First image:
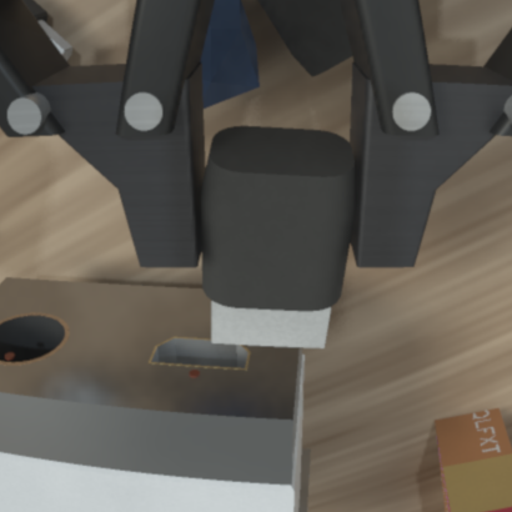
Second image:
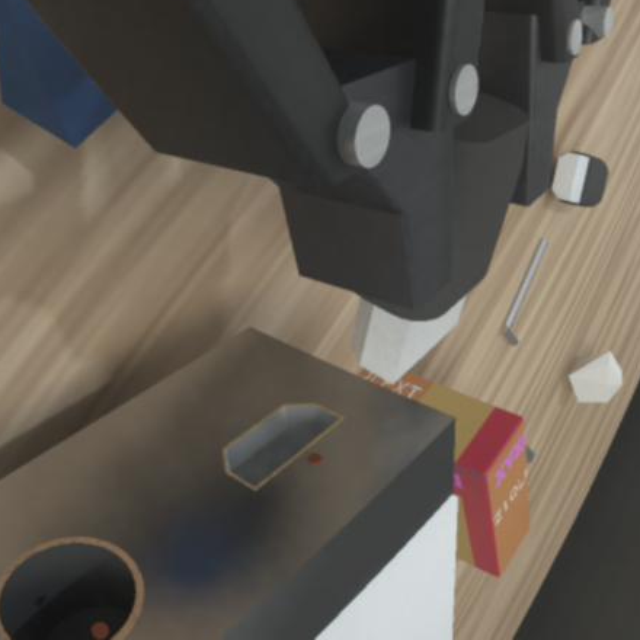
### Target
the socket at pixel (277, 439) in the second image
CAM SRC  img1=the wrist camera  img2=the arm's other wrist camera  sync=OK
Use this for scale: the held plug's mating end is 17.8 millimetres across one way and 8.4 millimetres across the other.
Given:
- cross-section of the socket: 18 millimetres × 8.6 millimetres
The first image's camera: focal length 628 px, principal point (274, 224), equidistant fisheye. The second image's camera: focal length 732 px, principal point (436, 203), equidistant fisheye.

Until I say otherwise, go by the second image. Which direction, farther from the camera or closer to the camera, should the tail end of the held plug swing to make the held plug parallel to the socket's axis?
Farther
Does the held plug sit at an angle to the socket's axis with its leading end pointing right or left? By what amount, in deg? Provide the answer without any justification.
13° left
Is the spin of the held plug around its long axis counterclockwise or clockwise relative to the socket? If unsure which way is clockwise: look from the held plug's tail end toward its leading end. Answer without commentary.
Counterclockwise
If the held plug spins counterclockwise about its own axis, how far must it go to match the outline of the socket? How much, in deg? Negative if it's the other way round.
-5
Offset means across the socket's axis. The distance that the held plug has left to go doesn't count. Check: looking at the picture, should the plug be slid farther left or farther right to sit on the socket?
Farther left
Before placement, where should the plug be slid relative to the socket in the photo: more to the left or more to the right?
It should be slid more to the left.
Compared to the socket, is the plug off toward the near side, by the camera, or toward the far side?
Toward the far side, 2 mm.
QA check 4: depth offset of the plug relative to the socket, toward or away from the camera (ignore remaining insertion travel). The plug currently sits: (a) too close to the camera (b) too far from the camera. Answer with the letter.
b
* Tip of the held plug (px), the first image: (268, 327)
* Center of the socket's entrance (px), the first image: (201, 352)
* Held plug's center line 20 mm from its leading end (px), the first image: (275, 231)
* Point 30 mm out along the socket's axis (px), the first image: (191, 208)
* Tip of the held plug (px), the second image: (400, 339)
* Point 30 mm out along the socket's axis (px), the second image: (251, 252)
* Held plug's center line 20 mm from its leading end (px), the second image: (435, 212)
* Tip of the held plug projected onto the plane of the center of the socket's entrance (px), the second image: (402, 418)
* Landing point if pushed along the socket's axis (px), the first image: (268, 395)
